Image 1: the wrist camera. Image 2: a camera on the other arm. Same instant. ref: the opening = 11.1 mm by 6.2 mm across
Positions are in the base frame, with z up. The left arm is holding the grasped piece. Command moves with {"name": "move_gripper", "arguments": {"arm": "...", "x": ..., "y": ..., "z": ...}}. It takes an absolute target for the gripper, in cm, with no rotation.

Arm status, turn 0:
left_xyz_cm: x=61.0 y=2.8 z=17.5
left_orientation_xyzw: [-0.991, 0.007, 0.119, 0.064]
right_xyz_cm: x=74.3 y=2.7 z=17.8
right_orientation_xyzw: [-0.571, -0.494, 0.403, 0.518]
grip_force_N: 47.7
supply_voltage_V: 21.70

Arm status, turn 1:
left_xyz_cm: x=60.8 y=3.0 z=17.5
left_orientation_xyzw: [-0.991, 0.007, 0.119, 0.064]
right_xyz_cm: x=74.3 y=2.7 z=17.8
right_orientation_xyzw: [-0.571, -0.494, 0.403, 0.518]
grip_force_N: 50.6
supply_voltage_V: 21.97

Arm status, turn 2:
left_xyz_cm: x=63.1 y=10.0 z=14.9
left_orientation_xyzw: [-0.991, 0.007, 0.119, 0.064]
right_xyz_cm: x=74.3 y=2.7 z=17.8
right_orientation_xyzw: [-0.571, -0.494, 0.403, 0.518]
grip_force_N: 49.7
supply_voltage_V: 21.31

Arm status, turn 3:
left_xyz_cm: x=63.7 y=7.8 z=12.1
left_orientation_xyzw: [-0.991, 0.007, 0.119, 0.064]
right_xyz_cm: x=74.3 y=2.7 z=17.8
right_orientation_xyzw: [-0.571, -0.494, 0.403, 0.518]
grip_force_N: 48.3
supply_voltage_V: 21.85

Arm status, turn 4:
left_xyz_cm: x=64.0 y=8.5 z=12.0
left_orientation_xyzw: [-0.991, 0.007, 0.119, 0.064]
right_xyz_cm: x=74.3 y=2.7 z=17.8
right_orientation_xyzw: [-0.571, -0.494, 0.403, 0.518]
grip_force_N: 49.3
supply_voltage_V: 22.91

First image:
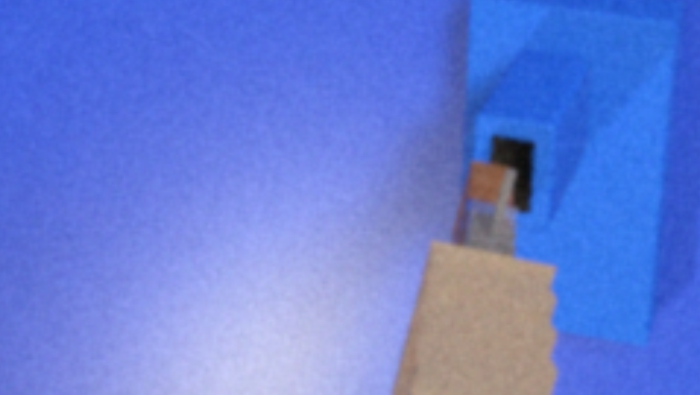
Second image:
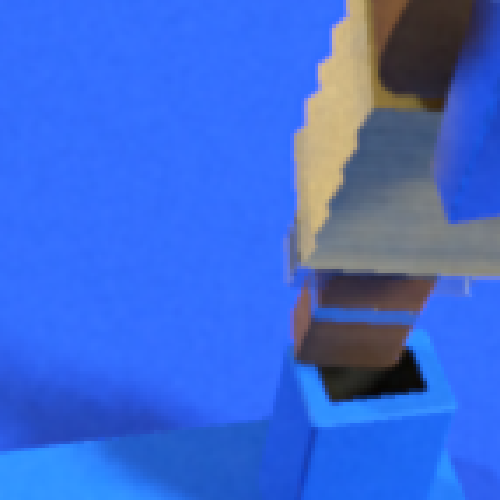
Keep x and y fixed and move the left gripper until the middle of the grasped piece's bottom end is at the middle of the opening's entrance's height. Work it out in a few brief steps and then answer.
Now at x=64.0 y=8.5 z=12.0
Move by x=0.0 y=0.0 z=-0.1
x: 64.0 + 0.0 = 64.0
y: 8.5 + 0.0 = 8.5
z: 12.0 - 0.1 = 11.9
Answer: {"name": "move_gripper", "arguments": {"arm": "left", "x": 64.0, "y": 8.5, "z": 11.9}}

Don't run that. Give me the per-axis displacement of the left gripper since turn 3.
x=0.3 y=0.7 z=-0.1

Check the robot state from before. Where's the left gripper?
x=64.0 y=8.5 z=12.0
